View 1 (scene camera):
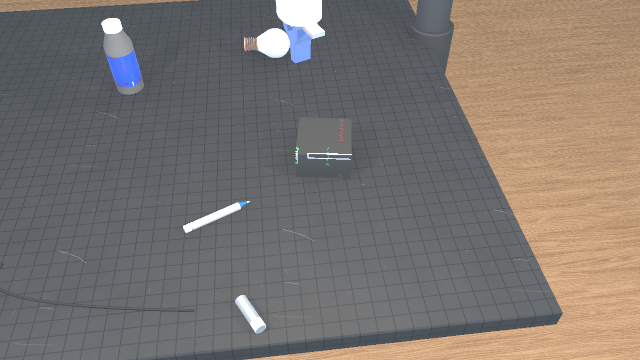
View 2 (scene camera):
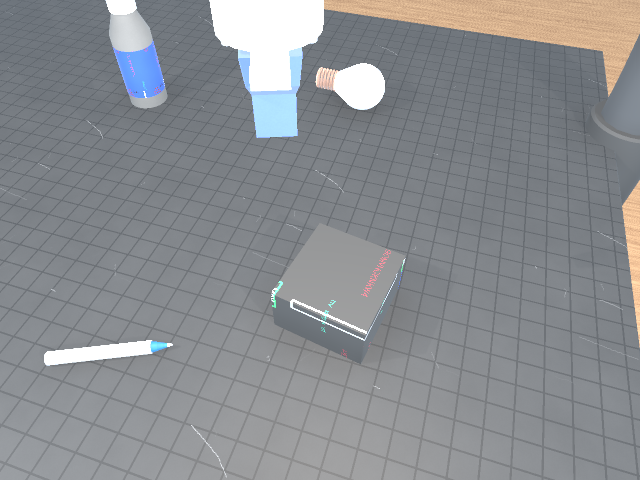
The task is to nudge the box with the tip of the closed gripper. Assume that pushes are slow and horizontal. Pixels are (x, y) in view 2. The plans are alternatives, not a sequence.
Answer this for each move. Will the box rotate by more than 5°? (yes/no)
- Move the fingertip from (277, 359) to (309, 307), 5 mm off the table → yes
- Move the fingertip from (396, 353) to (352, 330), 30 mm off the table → yes
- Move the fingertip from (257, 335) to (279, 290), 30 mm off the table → yes
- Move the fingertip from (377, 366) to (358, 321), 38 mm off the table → no
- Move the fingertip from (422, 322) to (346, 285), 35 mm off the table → no
